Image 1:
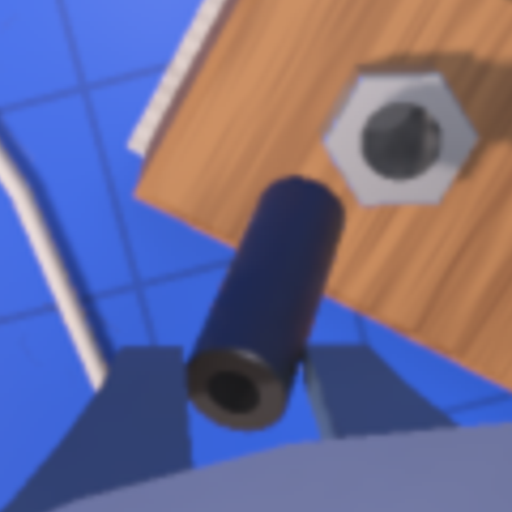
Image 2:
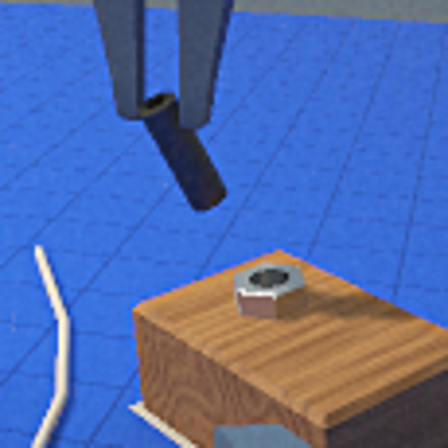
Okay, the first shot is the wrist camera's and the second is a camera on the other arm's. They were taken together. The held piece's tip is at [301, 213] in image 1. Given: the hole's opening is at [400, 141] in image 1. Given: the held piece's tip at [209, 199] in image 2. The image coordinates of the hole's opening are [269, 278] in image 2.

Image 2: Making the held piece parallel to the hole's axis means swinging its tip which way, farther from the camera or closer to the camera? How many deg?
8 deg closer

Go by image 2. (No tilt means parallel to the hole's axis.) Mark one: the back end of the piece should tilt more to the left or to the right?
right

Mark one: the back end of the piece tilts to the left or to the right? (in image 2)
left

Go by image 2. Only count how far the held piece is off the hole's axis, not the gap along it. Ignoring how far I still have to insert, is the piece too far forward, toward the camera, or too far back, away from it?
It's too far back.

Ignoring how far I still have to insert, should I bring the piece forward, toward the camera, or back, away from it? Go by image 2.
I should bring it forward.
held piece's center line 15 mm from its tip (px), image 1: [267, 302]
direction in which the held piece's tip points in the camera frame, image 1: [0.31, -0.49, 0.82]
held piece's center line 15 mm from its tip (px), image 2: [181, 147]
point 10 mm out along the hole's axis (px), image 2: [266, 239]
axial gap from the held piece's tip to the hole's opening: 19.6 mm
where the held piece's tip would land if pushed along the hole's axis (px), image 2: [216, 276]
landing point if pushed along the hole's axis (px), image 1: [293, 161]

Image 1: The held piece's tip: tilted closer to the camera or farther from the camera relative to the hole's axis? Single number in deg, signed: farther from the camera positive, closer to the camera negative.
-11

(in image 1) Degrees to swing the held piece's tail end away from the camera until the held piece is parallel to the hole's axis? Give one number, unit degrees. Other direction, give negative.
-11
